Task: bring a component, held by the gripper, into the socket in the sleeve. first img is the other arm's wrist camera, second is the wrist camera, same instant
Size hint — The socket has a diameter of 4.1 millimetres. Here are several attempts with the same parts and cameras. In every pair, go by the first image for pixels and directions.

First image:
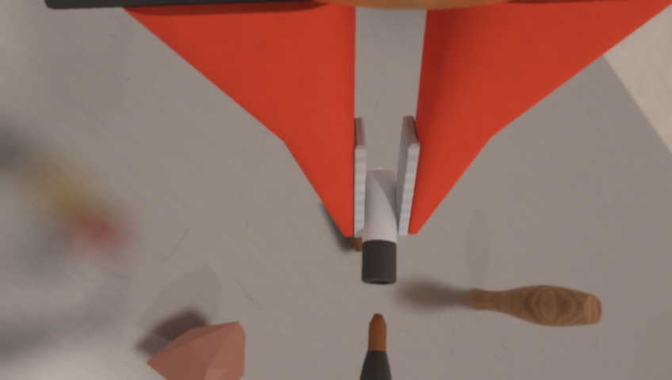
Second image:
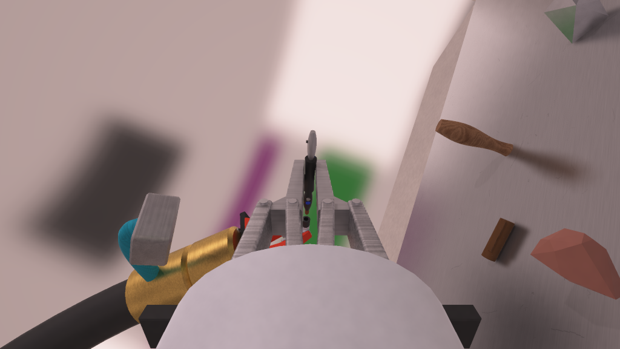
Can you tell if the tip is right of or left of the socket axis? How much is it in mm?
0 mm
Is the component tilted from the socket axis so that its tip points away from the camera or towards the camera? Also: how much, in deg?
away, 1.4°
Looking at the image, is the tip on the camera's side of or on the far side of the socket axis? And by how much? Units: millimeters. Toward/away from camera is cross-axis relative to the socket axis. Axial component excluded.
0 mm

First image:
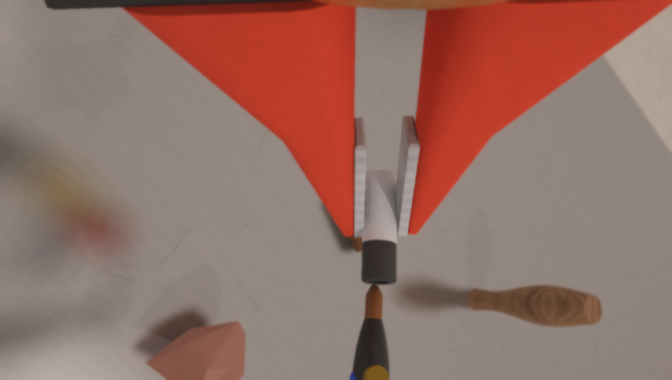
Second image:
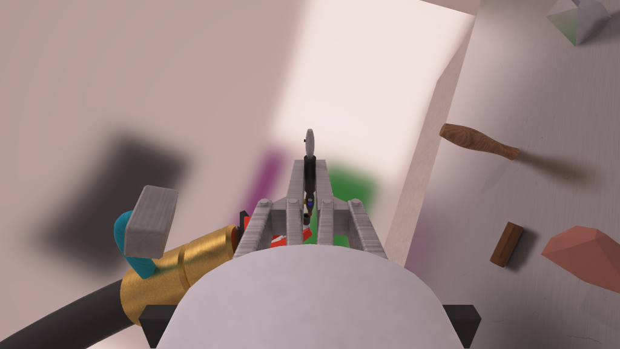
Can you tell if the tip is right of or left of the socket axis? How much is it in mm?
left, 1 mm
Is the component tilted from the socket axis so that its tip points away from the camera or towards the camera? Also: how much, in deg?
away, 4.1°
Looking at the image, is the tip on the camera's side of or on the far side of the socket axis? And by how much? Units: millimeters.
far side, 3 mm

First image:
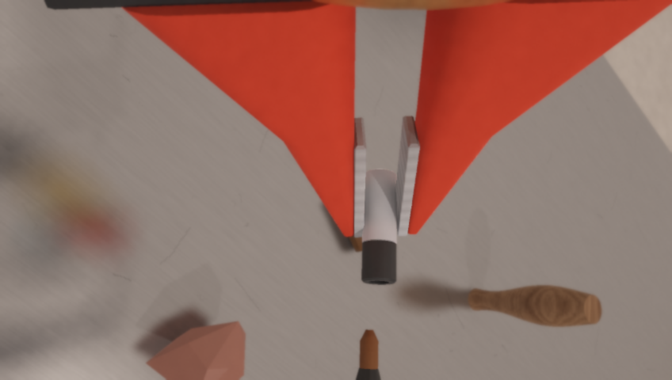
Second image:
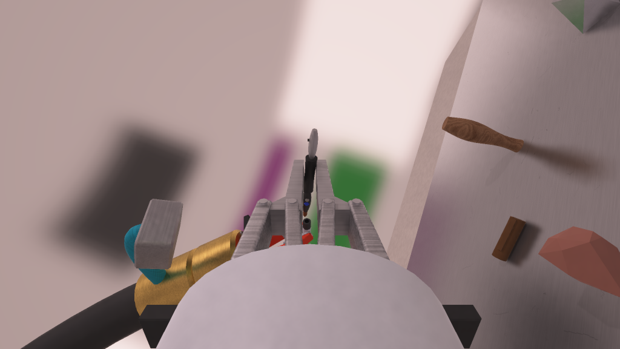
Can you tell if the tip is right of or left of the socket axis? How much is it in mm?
left, 2 mm
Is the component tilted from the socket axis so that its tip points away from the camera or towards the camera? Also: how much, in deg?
towards, 3.9°
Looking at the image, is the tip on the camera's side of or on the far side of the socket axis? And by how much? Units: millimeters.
camera's side, 2 mm

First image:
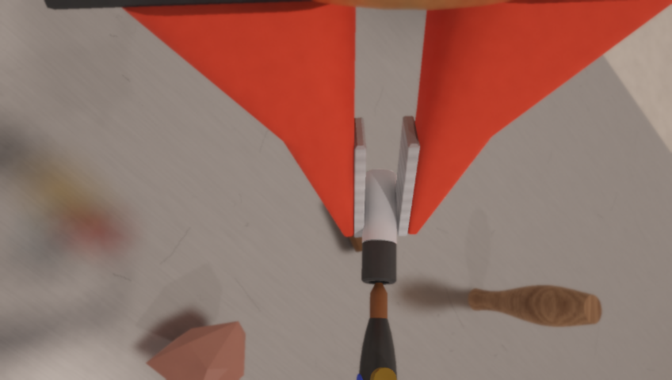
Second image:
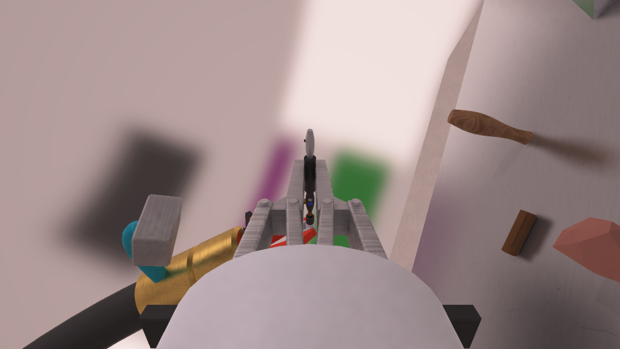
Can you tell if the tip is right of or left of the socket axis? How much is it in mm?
0 mm
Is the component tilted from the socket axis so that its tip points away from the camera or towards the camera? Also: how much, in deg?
0.0°
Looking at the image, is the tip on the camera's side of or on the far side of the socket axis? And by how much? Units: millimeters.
0 mm

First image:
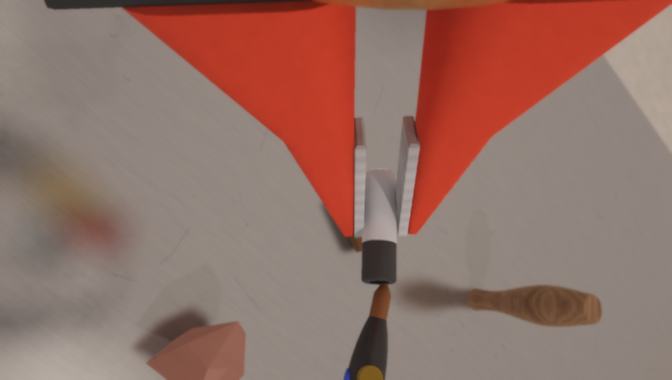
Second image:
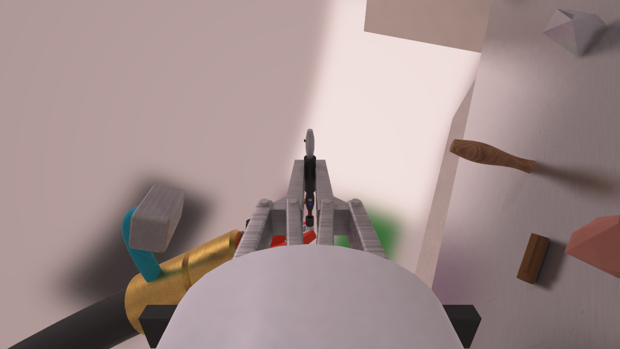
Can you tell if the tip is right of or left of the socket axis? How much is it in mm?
right, 1 mm
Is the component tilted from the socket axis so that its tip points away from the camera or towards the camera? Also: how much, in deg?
away, 2.8°
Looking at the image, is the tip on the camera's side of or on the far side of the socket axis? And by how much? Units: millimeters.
0 mm
